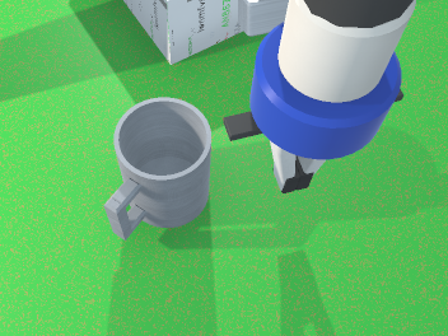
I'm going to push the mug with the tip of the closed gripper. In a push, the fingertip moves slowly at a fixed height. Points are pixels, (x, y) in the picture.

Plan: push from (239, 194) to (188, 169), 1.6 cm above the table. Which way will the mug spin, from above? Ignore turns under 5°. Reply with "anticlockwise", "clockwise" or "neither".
anticlockwise
